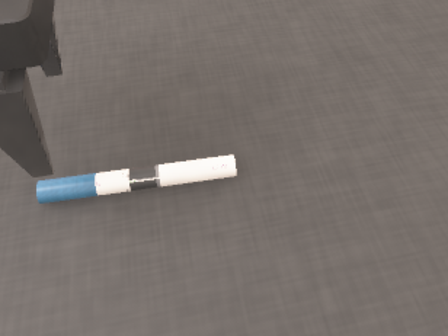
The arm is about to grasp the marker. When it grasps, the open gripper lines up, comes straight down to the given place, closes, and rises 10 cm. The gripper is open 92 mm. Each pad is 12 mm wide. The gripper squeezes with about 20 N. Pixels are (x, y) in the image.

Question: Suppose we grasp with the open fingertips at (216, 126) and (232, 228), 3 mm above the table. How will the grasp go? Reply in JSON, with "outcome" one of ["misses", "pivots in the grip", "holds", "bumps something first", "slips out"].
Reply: {"outcome": "holds"}
